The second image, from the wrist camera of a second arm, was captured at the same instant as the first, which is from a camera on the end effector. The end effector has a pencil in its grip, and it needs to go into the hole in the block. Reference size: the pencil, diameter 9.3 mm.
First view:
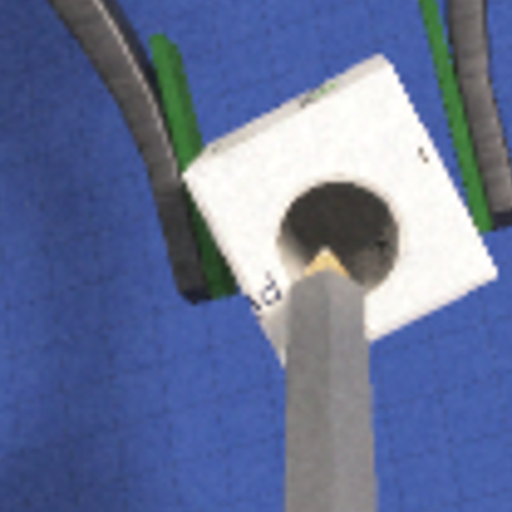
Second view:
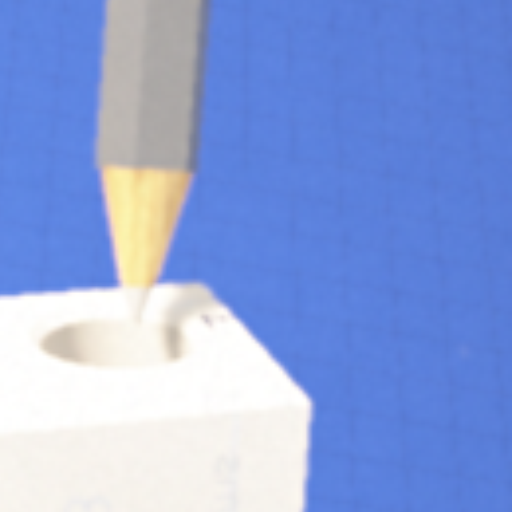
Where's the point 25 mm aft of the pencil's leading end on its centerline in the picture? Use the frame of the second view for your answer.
(156, 37)

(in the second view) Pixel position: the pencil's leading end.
(135, 324)

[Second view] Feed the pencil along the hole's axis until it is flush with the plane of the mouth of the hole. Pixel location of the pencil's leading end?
(135, 332)

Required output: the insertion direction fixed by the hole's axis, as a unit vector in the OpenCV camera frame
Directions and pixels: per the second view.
[0.04, 0.92, 0.39]

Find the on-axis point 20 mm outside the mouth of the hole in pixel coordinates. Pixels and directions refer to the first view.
(338, 265)

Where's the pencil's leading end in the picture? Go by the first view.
(325, 251)

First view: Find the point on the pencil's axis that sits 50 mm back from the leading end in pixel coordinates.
(328, 483)

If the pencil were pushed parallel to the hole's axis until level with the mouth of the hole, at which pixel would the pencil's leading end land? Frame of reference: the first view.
(325, 251)

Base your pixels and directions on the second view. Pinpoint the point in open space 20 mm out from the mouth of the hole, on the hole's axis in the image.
(121, 113)

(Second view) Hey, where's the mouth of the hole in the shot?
(116, 334)

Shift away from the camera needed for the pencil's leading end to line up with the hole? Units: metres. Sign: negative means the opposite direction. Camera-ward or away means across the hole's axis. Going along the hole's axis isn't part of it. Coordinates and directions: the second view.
-0.001

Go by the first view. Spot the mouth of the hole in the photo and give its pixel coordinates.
(338, 243)

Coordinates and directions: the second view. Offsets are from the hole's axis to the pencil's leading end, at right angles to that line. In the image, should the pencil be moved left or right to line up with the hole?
Left

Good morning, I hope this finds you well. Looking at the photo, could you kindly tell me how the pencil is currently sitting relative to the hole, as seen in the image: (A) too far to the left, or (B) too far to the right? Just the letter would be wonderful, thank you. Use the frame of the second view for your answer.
B

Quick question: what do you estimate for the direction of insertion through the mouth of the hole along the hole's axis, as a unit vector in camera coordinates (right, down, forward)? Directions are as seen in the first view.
[0.13, -0.18, 0.98]

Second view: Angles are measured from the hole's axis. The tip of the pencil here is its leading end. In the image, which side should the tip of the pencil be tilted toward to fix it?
Right

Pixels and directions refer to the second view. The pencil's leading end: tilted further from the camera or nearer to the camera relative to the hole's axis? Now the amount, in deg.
Nearer, 17.9 degrees

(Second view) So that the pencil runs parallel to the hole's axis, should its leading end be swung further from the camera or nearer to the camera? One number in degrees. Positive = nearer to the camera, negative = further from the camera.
-17.9

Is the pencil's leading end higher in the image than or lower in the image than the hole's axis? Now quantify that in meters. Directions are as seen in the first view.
Lower, 0.001 m

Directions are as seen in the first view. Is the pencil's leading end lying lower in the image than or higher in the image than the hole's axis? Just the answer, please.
Lower
